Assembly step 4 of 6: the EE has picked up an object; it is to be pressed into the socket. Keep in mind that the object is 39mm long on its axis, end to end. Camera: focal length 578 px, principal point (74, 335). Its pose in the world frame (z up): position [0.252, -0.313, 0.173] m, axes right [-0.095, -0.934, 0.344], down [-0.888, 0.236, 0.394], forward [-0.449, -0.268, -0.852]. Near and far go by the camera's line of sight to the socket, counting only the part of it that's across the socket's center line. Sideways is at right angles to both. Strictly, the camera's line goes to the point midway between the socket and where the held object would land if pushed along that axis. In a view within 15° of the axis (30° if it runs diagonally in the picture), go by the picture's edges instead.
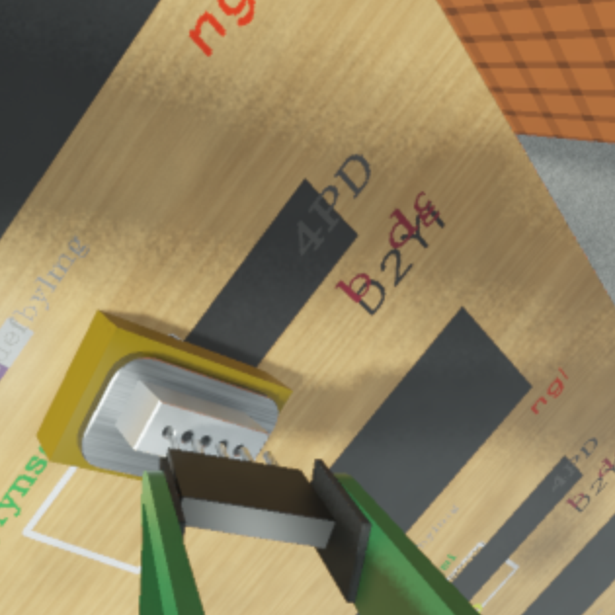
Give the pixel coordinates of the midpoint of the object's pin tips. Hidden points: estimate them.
(219, 447)
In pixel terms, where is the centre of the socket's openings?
(205, 441)
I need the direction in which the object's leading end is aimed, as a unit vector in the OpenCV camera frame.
[0.00, -0.32, 0.95]
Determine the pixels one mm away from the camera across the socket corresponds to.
2.1
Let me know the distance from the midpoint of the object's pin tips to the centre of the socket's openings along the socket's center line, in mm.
6.5
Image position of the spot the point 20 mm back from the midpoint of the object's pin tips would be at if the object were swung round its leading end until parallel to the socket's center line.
(257, 485)
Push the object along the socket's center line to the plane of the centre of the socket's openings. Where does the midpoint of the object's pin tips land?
(208, 436)
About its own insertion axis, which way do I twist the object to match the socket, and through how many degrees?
Clockwise, through 15 degrees.
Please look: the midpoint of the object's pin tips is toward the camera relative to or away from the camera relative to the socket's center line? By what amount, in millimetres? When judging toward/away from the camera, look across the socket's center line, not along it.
0.7 mm toward
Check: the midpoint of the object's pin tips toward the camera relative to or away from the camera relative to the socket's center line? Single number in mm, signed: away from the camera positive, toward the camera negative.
-0.7
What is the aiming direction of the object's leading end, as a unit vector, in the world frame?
[-0.14, -0.33, -0.93]
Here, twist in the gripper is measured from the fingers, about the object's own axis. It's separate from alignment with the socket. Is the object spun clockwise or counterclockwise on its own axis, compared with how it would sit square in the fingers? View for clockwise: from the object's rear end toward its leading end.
Clockwise
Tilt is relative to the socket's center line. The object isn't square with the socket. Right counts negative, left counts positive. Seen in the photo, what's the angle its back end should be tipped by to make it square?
-11°
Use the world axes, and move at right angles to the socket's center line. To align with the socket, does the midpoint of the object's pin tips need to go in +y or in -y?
+y
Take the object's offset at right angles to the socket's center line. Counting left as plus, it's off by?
-2.0 mm
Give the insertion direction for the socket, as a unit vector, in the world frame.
[0.00, 0.00, -1.00]
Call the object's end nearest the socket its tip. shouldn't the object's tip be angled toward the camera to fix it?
yes
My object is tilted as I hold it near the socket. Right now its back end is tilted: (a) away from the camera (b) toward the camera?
b
